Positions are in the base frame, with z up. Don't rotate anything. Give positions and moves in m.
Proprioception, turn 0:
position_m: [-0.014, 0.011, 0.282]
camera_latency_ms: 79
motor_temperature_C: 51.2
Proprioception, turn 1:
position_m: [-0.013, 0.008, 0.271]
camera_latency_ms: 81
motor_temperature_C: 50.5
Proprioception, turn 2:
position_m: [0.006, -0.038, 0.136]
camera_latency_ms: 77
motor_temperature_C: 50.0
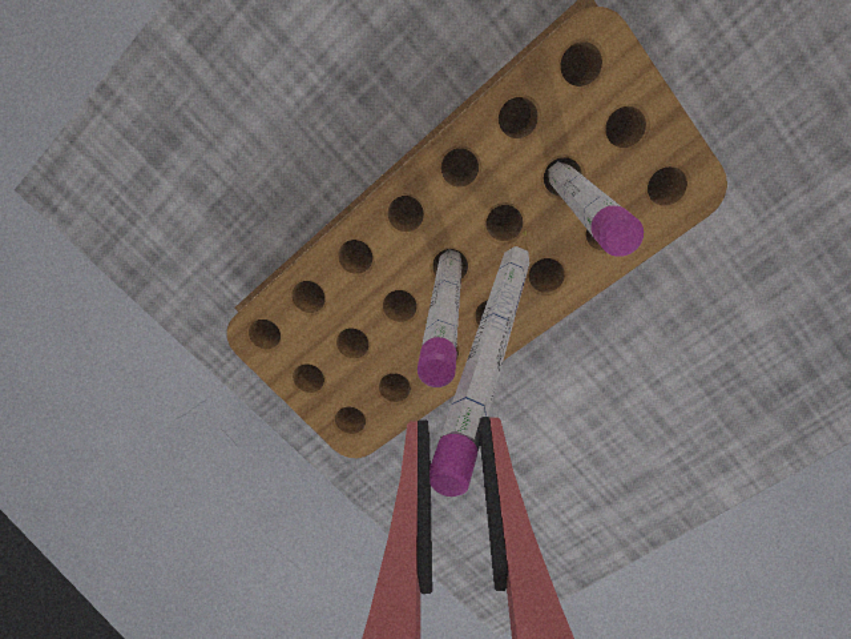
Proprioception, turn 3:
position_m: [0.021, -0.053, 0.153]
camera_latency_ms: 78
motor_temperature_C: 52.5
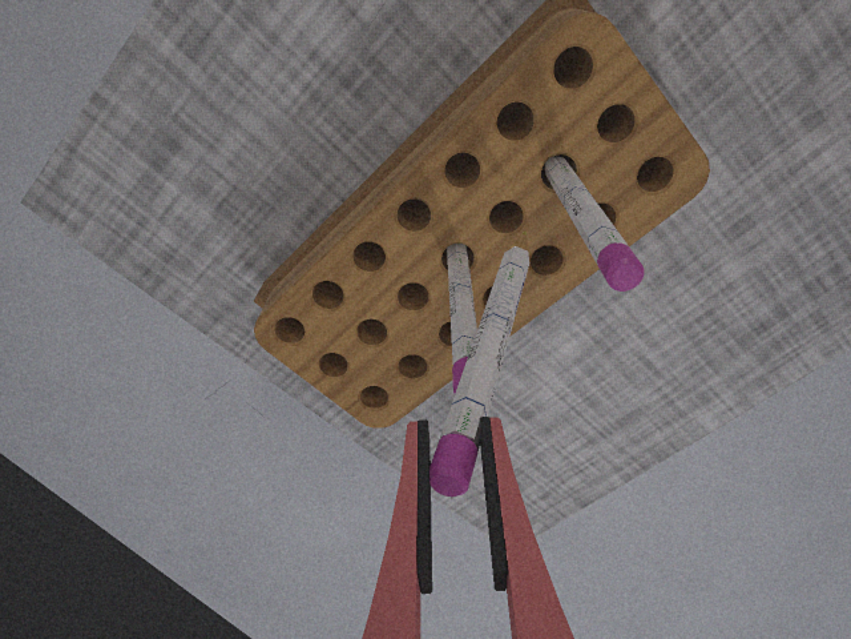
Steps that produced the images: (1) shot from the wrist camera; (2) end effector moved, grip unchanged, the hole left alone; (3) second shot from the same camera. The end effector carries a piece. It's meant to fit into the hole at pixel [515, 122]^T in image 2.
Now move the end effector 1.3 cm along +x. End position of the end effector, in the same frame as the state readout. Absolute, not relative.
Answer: [0.034, -0.053, 0.153]
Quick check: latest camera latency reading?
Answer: 78 ms
